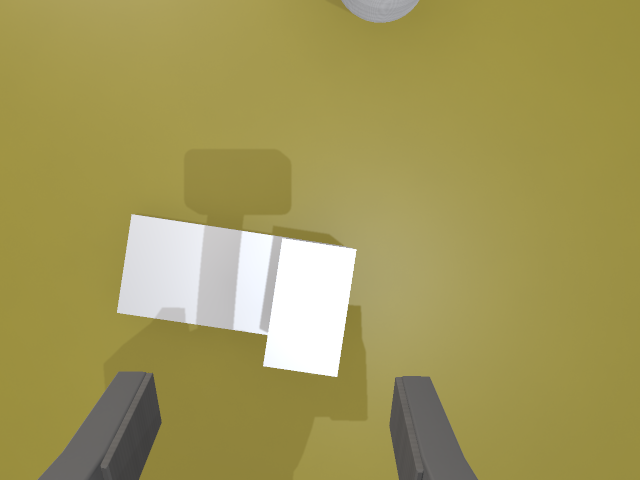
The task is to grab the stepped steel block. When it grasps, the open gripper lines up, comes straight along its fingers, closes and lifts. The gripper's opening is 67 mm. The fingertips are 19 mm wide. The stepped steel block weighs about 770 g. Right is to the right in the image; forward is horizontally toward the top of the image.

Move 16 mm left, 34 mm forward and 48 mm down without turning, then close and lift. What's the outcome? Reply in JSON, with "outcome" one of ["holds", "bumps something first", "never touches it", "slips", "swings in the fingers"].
{"outcome": "bumps something first"}

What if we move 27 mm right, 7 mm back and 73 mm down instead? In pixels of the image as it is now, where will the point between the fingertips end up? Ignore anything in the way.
(349, 354)

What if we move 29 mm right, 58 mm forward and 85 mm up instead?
(506, 112)

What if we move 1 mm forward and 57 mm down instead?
(287, 347)
